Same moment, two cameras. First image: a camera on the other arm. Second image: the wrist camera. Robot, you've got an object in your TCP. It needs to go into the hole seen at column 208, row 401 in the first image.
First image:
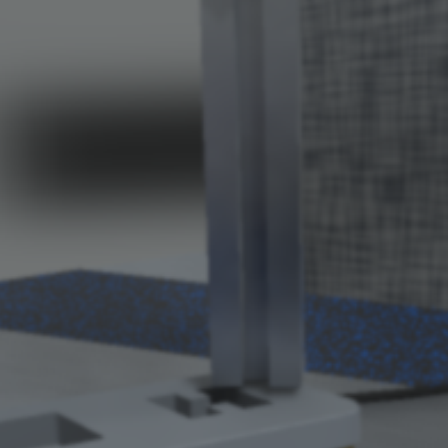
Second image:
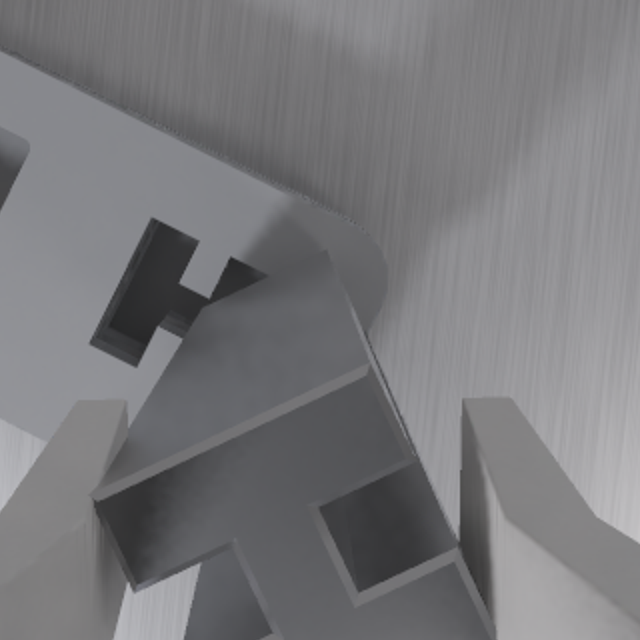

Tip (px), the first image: (259, 378)
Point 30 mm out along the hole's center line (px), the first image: (204, 271)
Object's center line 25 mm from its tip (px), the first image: (257, 275)
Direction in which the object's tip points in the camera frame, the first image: [0.03, 0.98, 0.22]
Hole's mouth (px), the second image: (183, 312)
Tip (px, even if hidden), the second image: (293, 340)
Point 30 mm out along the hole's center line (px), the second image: (164, 339)
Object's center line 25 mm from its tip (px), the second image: (294, 366)
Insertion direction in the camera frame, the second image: [0.01, 0.00, 1.00]
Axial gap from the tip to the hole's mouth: 2.1 mm
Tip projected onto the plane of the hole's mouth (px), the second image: (293, 338)
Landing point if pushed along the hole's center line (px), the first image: (259, 386)

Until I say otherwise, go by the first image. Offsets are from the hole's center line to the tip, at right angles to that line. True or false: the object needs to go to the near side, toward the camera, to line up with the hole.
True

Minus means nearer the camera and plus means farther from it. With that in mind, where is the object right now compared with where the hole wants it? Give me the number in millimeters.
+12.5 mm

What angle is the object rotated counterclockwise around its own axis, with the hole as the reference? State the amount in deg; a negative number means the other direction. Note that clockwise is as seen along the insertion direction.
-38

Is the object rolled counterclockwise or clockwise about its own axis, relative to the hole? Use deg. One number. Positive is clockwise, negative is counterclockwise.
38

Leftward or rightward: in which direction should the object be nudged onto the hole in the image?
Leftward

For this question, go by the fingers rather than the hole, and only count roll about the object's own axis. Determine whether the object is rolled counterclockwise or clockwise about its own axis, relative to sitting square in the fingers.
Counterclockwise
